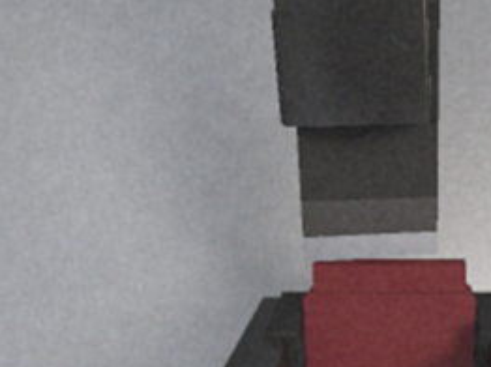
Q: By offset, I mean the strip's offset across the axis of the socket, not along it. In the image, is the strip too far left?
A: Yes

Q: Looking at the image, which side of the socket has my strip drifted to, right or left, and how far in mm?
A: Left, 3.1 mm

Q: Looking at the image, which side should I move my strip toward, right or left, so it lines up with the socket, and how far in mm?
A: Right, 3.1 mm

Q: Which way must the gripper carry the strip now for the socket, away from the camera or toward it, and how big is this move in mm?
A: Away from the camera, 5.1 mm.
